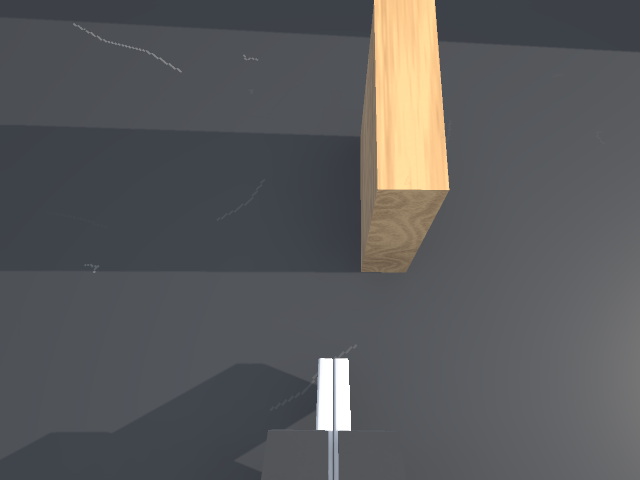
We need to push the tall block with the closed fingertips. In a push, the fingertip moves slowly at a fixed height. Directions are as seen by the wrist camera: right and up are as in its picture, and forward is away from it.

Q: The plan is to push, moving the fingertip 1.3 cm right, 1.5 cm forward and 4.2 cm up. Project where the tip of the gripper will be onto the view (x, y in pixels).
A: (372, 232)

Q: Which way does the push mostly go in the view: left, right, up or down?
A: up

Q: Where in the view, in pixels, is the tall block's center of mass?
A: (392, 156)

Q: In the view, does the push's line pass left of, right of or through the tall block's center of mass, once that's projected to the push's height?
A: Through it

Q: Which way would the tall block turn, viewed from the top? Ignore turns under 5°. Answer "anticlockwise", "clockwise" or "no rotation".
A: no rotation

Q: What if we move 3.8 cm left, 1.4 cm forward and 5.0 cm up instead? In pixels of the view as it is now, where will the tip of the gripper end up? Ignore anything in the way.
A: (214, 208)

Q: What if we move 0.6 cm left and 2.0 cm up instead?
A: (310, 306)

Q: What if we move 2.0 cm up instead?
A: (333, 307)

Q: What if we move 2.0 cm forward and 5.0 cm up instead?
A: (331, 210)

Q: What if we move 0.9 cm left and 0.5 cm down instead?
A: (301, 394)
